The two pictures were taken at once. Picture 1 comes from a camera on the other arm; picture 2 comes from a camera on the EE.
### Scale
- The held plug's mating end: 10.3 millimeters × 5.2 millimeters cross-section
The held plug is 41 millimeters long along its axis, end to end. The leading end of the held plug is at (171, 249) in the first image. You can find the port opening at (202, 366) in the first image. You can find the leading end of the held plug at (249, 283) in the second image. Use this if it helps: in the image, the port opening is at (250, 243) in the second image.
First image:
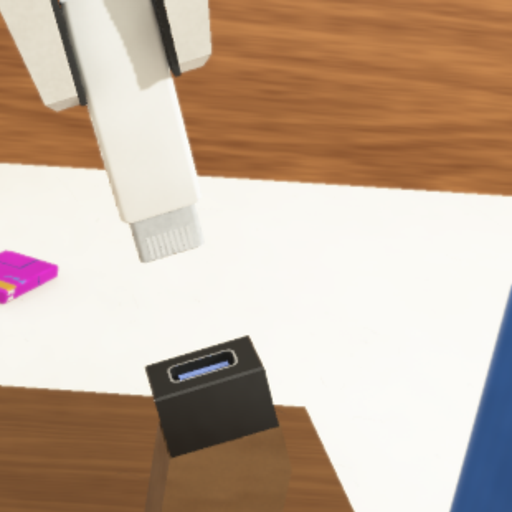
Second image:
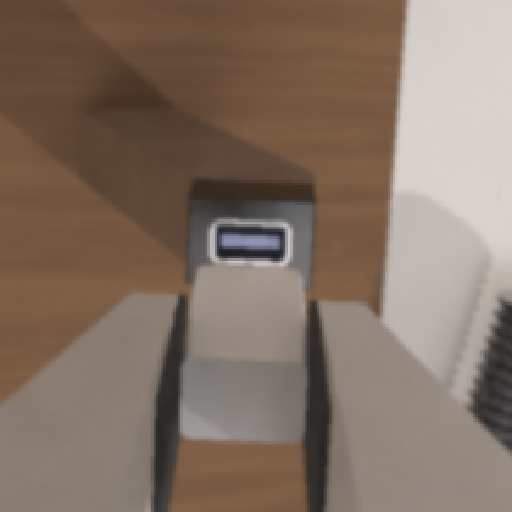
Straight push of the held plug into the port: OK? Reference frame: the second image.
Yes. It's lined up and straight, so slide it straight in.
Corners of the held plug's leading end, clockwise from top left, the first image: (137, 253), (200, 233), (206, 245), (141, 265)
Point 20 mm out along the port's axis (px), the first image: (172, 254)
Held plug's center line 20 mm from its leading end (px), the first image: (137, 125)
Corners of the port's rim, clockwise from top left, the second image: (214, 222), (288, 226), (286, 263), (212, 259)
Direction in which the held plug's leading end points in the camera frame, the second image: [0.01, -0.17, 0.98]
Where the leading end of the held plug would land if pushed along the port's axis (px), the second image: (250, 242)
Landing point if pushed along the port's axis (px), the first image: (202, 365)
